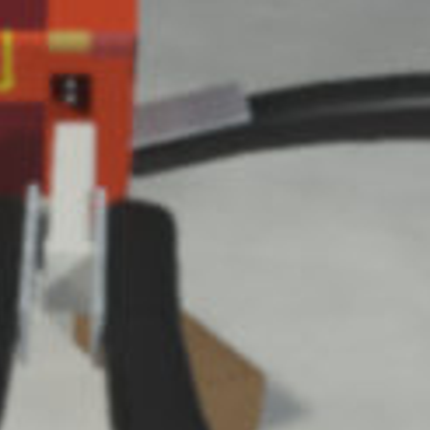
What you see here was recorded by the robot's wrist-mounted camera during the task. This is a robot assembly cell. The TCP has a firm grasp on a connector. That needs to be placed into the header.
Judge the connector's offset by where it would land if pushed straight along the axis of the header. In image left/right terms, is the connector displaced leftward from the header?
No
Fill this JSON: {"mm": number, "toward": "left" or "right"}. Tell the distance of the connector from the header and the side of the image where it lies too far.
{"mm": 1, "toward": "right"}
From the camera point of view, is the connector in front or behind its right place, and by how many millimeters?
Behind, 1 mm
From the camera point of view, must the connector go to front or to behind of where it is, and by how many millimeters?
To front, 1 mm
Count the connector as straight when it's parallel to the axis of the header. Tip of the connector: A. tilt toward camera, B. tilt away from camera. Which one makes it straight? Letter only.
A
